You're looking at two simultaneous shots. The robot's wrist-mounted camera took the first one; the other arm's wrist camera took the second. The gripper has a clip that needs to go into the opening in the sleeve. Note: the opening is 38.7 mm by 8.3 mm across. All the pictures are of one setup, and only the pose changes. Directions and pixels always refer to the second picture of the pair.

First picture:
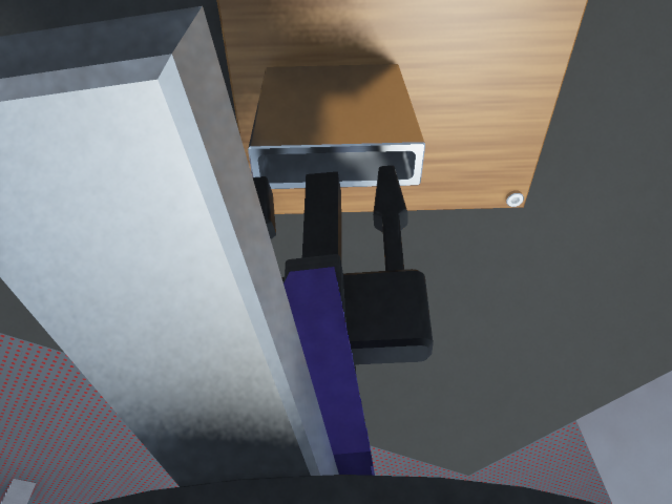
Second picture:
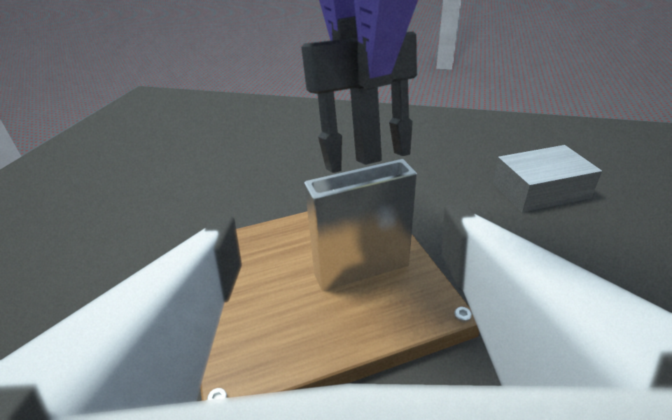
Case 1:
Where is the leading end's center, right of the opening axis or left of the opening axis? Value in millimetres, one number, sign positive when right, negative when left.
+3

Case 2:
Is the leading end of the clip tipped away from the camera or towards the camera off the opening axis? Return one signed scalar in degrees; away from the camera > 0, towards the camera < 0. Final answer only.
-14

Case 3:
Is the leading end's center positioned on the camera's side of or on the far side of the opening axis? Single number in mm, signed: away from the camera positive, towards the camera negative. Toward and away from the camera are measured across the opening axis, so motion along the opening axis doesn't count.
+1

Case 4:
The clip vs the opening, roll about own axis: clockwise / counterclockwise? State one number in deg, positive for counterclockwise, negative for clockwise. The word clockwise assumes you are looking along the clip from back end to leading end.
+7
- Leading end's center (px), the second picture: (368, 161)
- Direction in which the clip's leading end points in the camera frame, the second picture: [0.10, 0.91, 0.40]

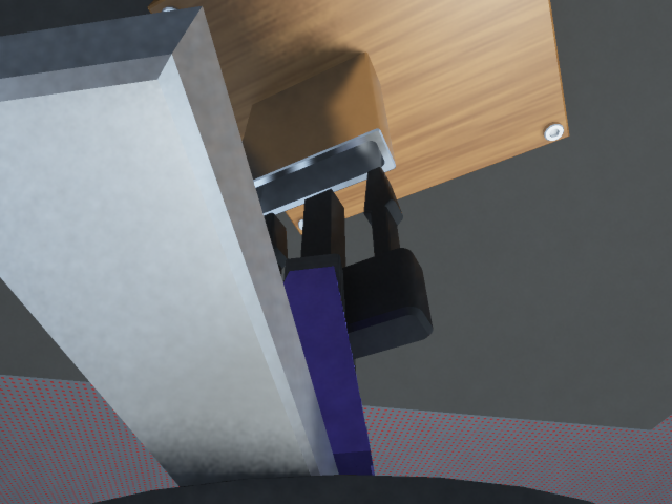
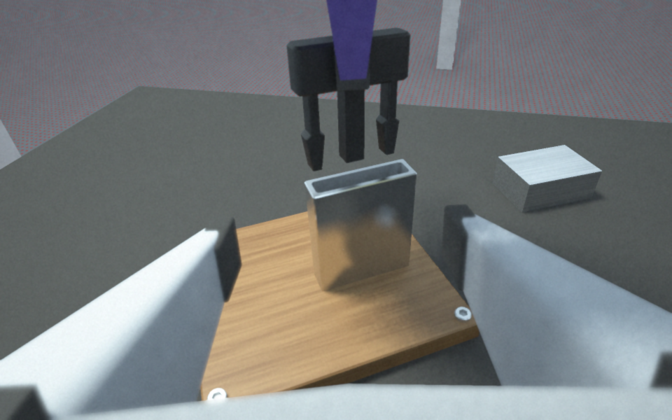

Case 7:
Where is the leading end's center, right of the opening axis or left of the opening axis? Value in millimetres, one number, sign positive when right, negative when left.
-3

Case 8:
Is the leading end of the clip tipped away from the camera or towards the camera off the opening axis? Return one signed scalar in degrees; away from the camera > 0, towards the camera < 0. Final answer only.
-3

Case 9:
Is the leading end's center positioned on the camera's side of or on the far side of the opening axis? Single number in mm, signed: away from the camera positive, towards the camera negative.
+2

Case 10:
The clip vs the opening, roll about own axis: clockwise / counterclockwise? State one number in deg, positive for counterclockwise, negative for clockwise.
+3
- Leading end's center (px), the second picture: (351, 158)
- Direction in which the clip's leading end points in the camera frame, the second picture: [0.03, 0.82, 0.57]

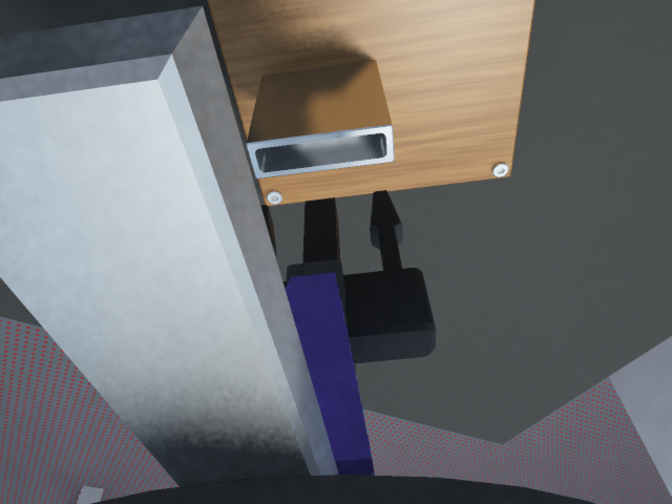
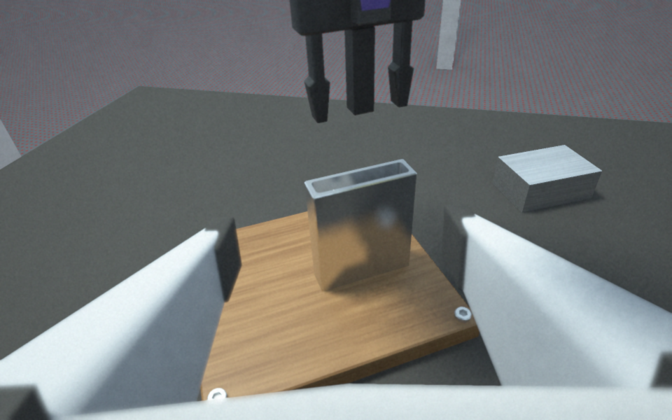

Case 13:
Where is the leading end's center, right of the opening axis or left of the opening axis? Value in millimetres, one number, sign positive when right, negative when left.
0

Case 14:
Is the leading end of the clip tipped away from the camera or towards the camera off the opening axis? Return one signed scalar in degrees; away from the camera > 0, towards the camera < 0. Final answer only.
0

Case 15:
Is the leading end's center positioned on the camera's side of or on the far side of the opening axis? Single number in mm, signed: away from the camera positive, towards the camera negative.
0

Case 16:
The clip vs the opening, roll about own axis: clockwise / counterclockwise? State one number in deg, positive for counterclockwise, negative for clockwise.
0
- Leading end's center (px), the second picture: (360, 110)
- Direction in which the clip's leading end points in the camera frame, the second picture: [0.04, 0.79, 0.61]

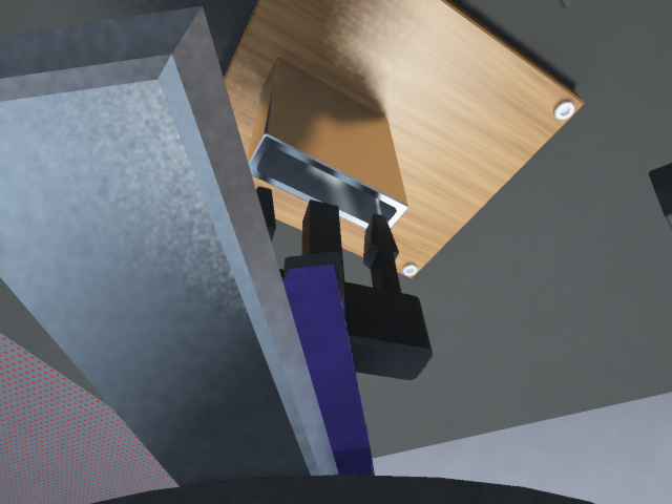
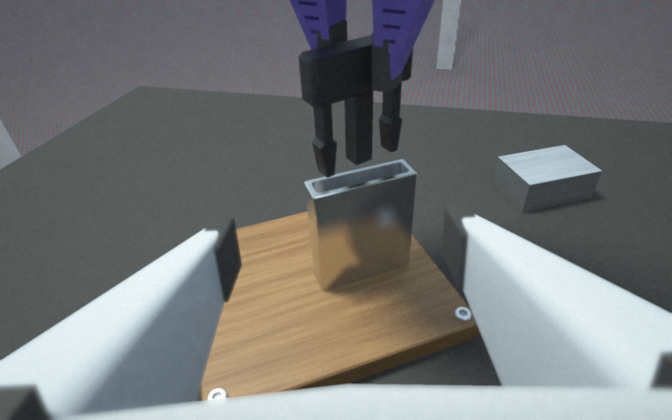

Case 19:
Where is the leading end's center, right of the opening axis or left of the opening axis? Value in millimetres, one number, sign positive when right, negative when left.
-1

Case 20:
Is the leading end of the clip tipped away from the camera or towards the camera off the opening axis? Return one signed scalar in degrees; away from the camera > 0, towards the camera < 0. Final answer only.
+2

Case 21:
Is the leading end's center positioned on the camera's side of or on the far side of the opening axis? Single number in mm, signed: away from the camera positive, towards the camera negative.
+4

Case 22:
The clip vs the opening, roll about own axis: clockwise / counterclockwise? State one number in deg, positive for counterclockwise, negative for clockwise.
+14
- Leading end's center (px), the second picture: (358, 159)
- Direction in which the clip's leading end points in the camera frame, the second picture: [0.03, 0.77, 0.63]

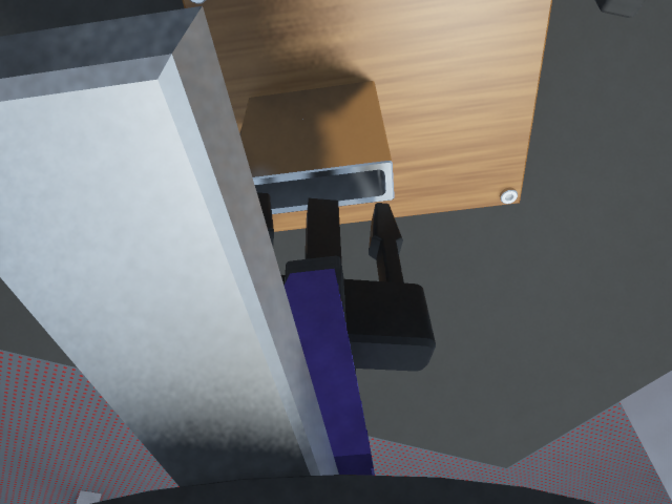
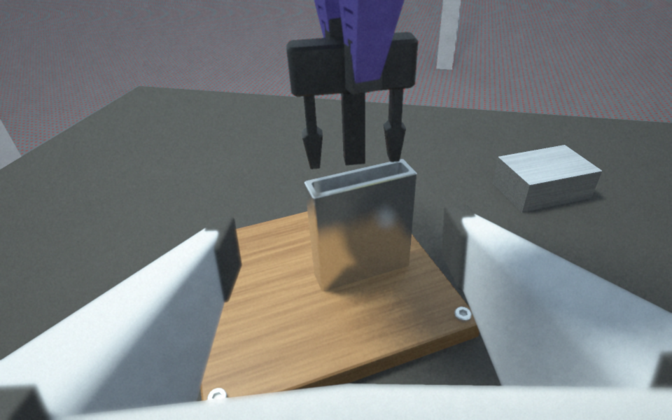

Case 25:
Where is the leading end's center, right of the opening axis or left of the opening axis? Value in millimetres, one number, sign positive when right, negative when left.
-2

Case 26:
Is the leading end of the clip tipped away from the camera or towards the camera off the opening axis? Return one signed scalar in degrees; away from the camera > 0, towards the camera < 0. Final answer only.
0

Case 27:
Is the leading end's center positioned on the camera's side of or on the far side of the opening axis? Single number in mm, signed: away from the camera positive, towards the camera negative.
0

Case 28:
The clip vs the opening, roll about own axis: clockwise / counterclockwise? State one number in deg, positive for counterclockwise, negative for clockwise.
-14
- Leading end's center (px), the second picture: (354, 160)
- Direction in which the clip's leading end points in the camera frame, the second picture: [0.04, 0.79, 0.61]

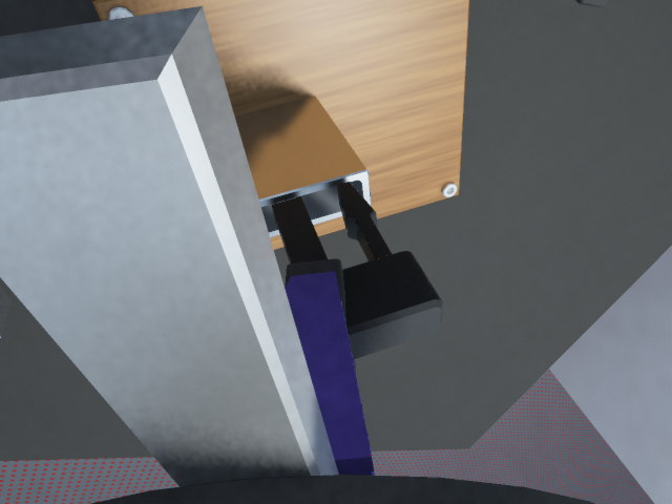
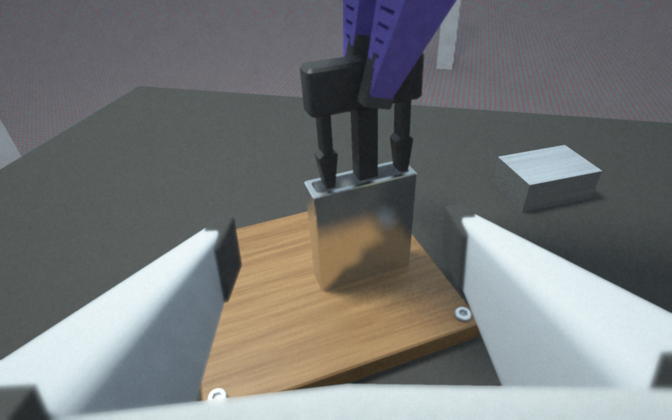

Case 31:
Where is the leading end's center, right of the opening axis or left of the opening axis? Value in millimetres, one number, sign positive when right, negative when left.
+2

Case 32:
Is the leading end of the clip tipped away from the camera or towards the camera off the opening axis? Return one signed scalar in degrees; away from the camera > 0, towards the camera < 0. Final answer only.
-3

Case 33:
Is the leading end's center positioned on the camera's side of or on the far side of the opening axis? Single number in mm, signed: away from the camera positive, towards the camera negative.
-2

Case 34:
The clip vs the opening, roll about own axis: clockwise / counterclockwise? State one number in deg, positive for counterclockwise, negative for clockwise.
0
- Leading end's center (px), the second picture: (365, 175)
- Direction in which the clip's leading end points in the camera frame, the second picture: [0.05, 0.82, 0.57]
